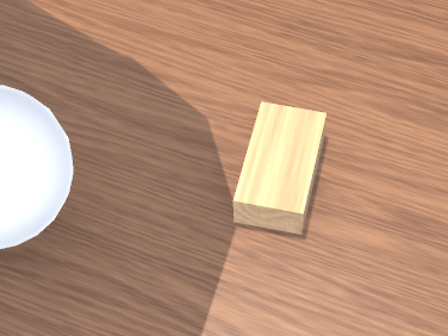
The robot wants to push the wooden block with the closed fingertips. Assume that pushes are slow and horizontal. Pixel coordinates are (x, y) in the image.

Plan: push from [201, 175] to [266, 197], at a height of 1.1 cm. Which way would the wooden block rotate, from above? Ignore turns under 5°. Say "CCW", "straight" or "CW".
CCW
